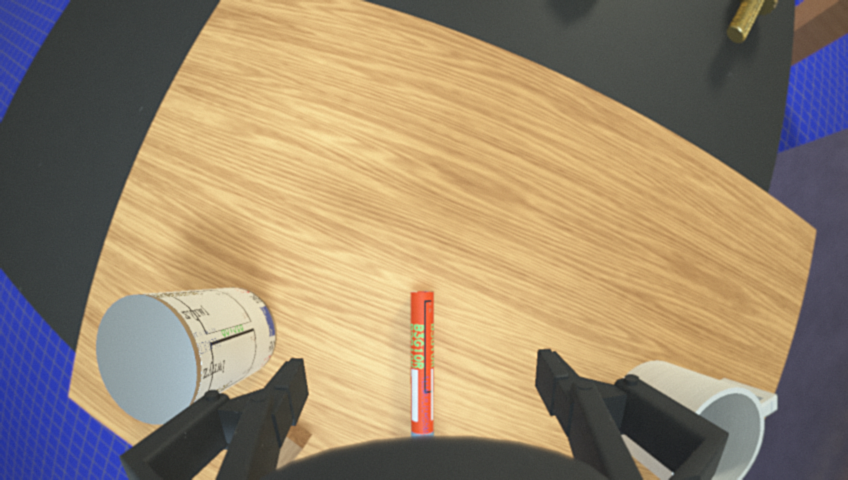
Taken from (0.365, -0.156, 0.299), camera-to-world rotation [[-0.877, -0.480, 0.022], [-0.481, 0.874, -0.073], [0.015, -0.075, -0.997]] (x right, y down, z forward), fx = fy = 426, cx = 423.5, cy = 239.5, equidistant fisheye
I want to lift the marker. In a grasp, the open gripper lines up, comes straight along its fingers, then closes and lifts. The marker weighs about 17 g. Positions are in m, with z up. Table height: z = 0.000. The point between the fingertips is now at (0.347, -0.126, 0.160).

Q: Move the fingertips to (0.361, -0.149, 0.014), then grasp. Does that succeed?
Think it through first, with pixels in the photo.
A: Open fingertips: (359, 286) and (474, 282)
Their height above the table: 0.014 m
Way in: clear.
The fingers overlap it by 0.004 m from their tips.
They meet a corner or a slope.
That's too steep for friction to hold.
Answer: No

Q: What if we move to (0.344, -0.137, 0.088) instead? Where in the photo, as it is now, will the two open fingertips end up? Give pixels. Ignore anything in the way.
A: (357, 328) and (512, 322)

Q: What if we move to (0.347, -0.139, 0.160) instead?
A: (322, 346) and (553, 336)

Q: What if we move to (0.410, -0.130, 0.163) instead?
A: (166, 276) and (376, 273)

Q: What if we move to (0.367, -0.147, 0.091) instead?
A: (325, 288) and (483, 283)

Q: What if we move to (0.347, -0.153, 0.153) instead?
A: (346, 307) and (566, 297)

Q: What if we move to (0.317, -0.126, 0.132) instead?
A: (389, 397) and (577, 383)

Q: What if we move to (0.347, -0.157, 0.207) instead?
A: (313, 312) and (647, 294)

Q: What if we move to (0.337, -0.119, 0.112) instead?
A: (345, 376) and (517, 369)
